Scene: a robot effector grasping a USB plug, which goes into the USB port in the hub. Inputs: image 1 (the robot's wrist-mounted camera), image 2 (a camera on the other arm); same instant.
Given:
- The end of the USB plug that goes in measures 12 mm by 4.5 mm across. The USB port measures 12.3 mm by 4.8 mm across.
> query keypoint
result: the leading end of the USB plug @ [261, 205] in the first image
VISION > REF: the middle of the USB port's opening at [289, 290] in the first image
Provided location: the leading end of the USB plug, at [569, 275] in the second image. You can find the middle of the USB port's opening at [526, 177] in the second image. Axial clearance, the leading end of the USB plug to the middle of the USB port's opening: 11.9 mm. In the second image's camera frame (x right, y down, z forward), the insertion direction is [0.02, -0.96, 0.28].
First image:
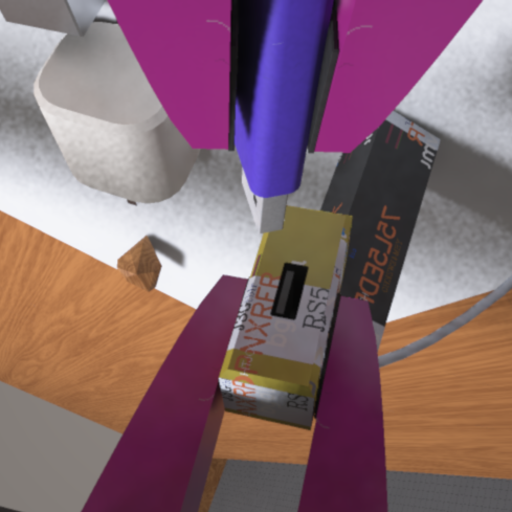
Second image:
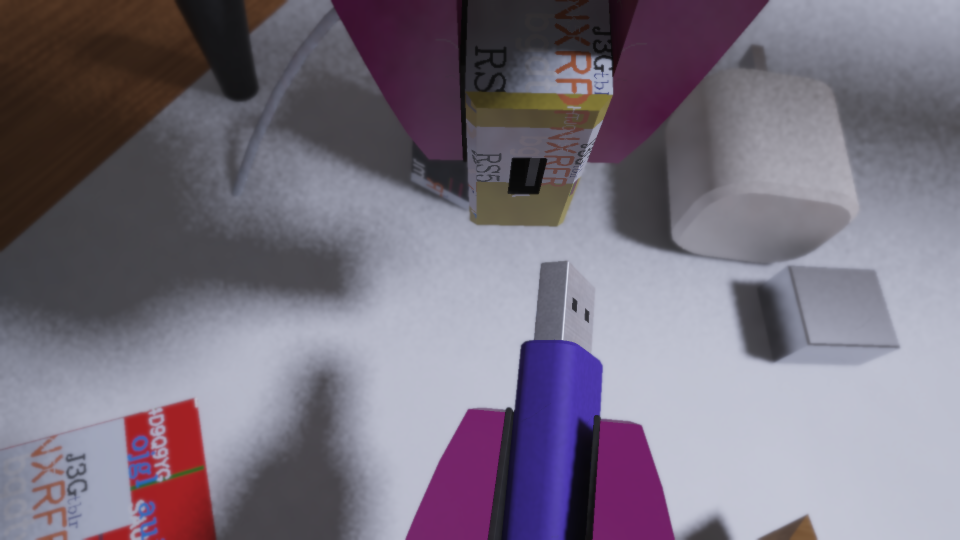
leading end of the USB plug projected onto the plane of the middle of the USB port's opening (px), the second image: [567, 202]
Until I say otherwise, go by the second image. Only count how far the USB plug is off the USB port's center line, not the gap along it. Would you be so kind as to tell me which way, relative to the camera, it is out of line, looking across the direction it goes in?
Away from the camera
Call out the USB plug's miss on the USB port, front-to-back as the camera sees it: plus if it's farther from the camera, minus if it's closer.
+9.8 mm
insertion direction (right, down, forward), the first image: [0.04, 0.56, 0.82]
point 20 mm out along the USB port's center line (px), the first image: [291, 220]
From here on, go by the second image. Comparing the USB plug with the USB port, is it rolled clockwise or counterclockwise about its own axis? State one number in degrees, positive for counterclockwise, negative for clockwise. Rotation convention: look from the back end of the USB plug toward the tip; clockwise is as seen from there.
29
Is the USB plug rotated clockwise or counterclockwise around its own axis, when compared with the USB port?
counterclockwise
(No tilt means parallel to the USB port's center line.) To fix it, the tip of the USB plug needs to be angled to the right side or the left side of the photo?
It needs to be angled to the left side.
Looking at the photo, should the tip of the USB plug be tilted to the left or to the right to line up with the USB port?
To the left.
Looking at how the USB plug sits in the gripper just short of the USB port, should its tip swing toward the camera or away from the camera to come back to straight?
Its tip should swing 4° toward the camera.
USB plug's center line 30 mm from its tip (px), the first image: [274, 75]
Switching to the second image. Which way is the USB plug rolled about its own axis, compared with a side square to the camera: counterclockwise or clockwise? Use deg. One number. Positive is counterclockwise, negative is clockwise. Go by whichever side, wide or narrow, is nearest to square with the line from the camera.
22
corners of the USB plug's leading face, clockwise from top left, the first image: [241, 181], [264, 177], [283, 229], [258, 234]
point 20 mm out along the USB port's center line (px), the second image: [526, 314]
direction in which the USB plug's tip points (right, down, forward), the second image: [0.12, -0.93, 0.33]
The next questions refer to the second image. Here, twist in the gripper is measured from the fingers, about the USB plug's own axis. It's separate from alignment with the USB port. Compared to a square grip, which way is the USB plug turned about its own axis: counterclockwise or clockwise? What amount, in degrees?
counterclockwise, 15°
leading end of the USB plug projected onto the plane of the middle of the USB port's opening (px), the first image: [263, 245]
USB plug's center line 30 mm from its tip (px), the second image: [553, 482]
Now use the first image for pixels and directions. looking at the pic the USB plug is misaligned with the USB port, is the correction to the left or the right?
to the right
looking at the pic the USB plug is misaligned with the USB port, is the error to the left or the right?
to the left
